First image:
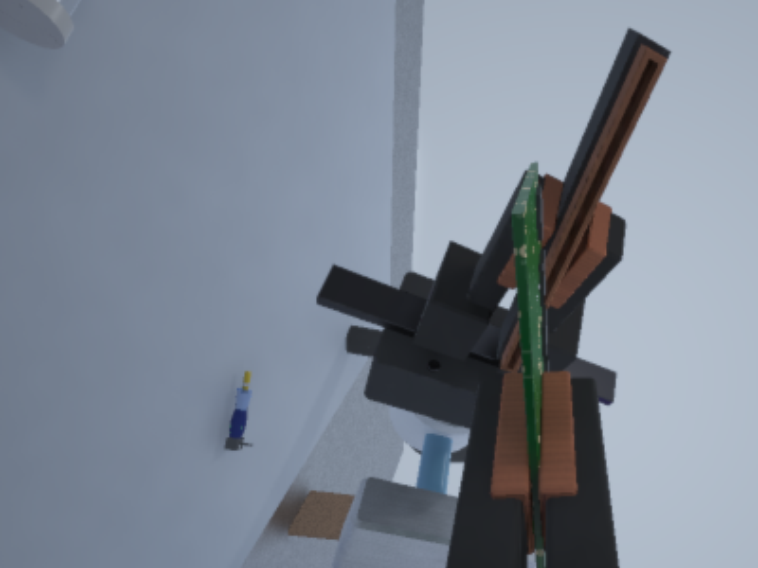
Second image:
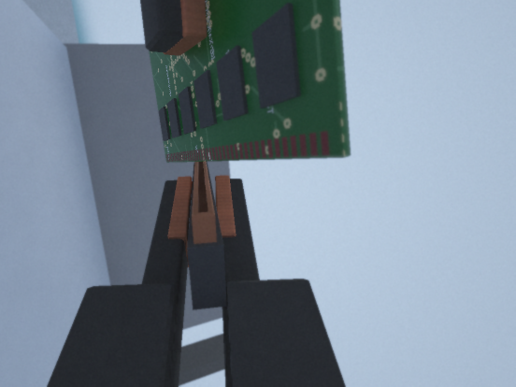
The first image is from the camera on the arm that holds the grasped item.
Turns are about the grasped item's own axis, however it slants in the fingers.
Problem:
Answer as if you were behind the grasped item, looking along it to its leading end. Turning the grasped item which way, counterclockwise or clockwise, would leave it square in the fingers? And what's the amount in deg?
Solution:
0.0 deg
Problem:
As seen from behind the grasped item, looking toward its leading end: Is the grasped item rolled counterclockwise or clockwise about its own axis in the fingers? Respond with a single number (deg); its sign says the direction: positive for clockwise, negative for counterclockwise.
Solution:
0.0
